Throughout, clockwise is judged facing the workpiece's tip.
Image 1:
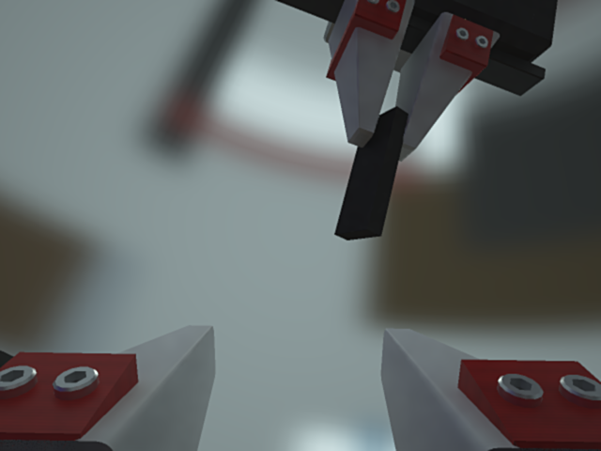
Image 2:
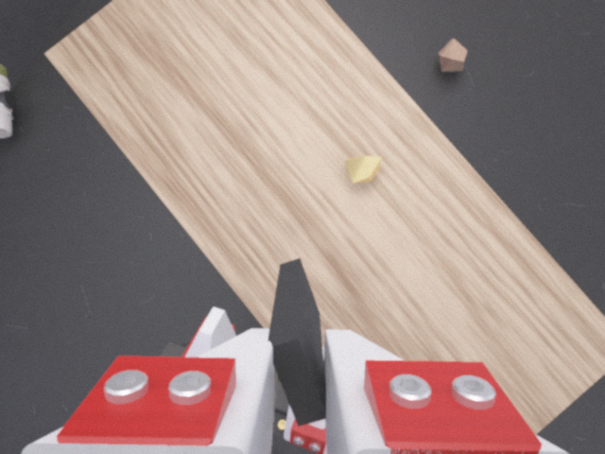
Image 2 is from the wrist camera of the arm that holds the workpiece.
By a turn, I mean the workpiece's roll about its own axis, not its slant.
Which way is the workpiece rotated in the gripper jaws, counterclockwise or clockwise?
Clockwise
